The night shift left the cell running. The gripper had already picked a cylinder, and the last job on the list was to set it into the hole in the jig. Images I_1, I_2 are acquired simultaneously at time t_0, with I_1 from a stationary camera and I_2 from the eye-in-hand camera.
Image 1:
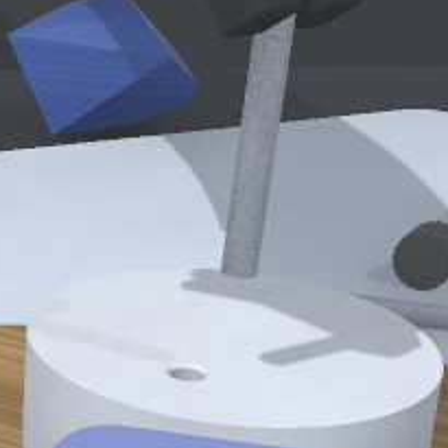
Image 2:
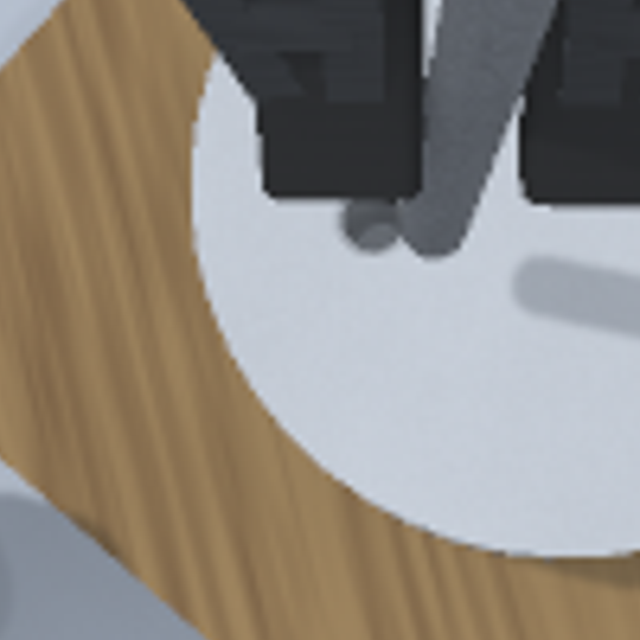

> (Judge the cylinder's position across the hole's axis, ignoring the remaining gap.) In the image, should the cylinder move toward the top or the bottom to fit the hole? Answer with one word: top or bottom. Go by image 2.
top
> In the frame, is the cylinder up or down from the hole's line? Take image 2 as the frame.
It's down from the line in the frame.
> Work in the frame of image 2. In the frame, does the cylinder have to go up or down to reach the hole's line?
It has to go up in the frame.
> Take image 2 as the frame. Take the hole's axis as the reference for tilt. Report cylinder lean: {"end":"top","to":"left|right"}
{"end":"top","to":"right"}
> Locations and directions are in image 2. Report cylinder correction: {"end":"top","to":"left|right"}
{"end":"top","to":"left"}
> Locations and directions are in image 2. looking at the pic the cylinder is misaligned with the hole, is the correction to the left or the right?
to the left
